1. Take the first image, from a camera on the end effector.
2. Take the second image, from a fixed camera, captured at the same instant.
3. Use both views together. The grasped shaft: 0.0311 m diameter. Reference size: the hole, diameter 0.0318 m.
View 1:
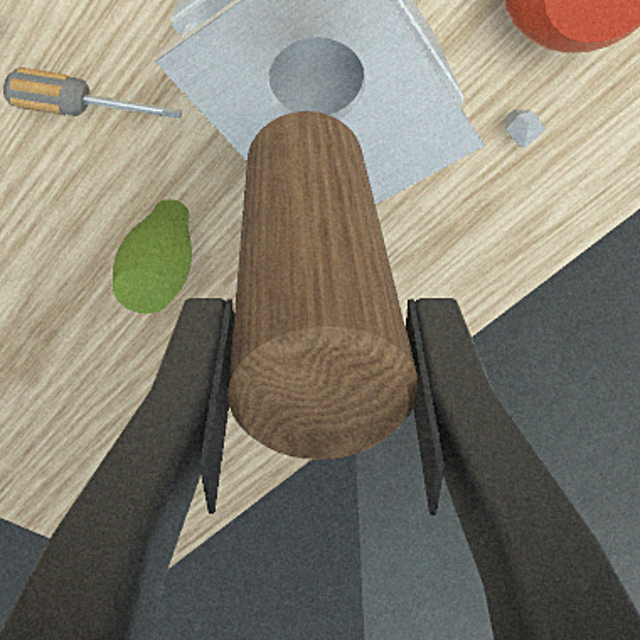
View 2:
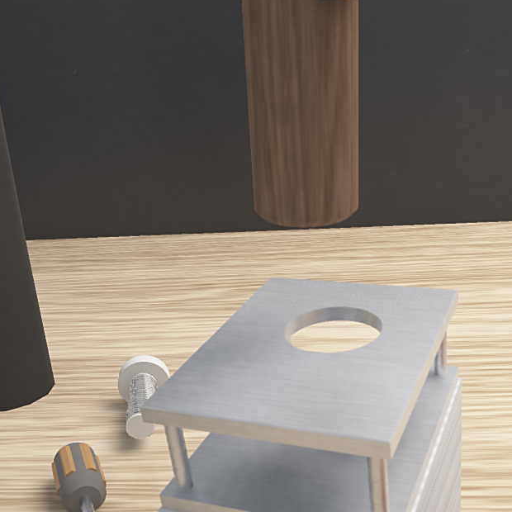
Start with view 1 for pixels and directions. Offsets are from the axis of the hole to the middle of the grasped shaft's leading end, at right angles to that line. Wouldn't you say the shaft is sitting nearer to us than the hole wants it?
No
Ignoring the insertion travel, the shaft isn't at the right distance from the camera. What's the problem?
It's too far from the camera.
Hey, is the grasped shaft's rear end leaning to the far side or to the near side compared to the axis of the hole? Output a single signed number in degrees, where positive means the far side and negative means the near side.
-3.0
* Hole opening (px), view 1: (316, 82)
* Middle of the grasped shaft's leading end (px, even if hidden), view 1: (304, 158)
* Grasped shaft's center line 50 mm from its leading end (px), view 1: (315, 291)
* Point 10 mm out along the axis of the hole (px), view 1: (317, 97)
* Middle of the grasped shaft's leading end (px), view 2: (306, 212)
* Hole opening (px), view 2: (333, 328)
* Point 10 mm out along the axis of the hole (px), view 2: (330, 300)
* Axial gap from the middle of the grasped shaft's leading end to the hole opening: 38.8 mm
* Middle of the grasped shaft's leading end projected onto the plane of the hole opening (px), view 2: (317, 327)
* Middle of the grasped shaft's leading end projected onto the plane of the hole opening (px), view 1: (303, 91)
